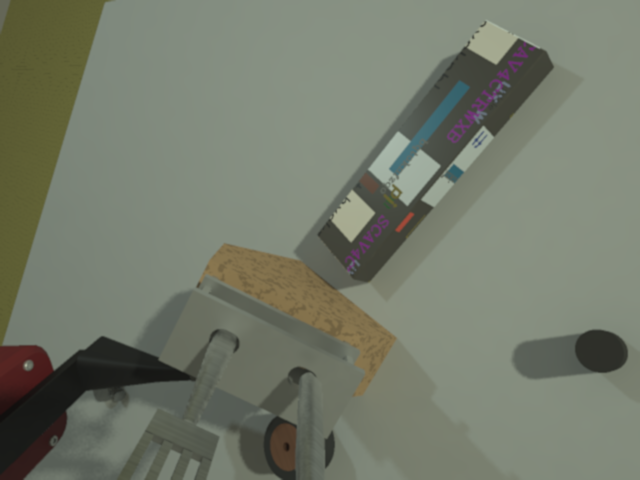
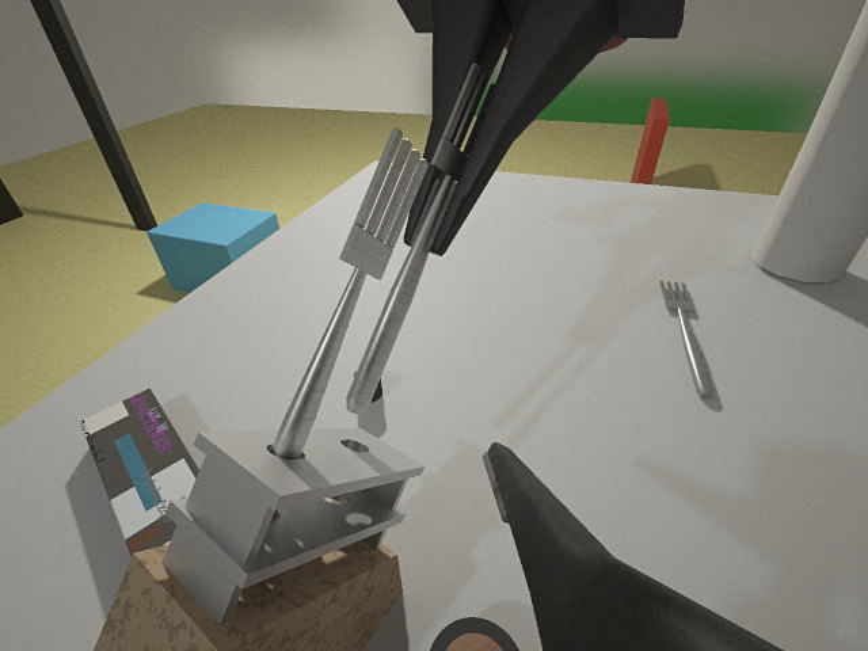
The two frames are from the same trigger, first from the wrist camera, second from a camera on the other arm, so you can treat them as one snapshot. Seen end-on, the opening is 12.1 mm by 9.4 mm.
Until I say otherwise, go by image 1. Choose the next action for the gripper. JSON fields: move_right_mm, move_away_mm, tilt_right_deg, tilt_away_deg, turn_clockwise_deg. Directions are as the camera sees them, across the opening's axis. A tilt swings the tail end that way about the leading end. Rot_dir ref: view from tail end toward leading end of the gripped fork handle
{"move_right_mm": -3.2, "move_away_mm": 5.5, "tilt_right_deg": 0, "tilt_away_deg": 0, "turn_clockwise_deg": -21}

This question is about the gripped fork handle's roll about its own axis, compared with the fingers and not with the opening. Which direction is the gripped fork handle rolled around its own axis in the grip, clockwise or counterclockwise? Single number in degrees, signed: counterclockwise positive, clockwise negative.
-21
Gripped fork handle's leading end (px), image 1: [310, 378]
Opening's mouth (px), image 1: [302, 379]
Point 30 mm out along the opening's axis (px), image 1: [300, 422]
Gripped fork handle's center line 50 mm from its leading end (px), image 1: [310, 469]
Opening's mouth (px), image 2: [355, 445]
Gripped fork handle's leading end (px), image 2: [353, 411]
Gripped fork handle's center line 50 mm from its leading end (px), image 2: [406, 283]
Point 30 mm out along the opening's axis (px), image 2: [387, 367]
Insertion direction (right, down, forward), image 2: [-0.38, 0.92, 0.01]
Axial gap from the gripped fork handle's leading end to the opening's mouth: 10 mm
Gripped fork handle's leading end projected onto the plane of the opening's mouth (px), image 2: [342, 437]
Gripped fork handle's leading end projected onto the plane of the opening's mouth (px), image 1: [310, 366]
